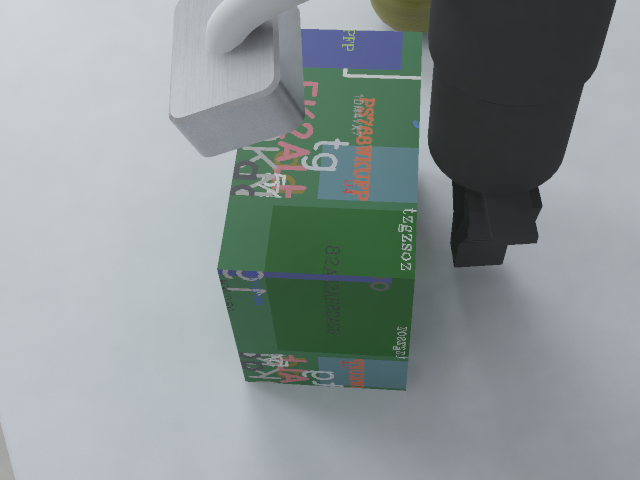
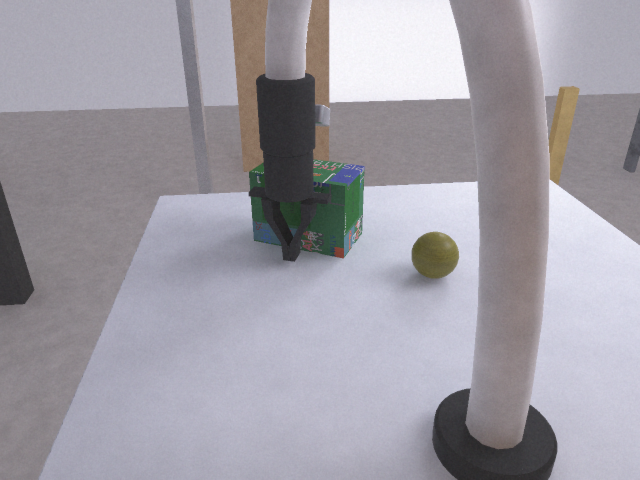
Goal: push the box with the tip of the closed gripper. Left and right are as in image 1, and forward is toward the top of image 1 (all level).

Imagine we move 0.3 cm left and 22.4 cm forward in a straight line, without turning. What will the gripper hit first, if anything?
The box
